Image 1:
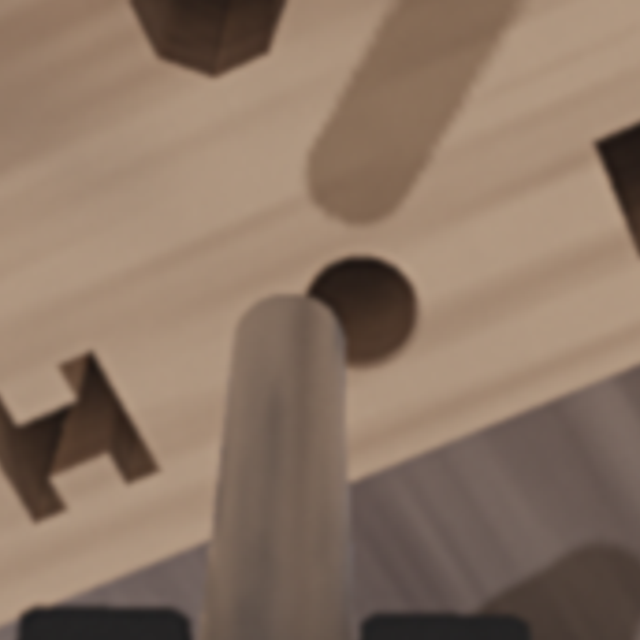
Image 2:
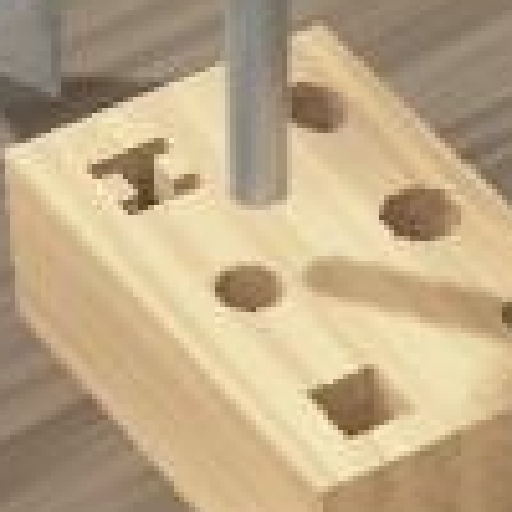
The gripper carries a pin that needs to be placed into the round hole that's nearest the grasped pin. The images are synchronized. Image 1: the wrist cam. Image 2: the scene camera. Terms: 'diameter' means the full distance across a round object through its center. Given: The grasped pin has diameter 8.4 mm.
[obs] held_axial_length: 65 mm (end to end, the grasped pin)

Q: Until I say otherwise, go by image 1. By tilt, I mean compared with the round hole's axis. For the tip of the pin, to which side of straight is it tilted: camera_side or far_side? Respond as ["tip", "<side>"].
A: ["tip", "far_side"]
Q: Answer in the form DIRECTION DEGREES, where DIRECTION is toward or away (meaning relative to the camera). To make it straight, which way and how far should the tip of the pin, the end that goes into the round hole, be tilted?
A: toward 2
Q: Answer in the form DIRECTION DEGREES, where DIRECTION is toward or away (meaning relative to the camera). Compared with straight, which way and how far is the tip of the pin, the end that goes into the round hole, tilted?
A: away 2
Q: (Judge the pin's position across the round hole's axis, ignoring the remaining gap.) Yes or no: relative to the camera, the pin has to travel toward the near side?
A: No
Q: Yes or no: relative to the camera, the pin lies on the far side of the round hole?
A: No
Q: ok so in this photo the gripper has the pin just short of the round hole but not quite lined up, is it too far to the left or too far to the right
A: too far to the left
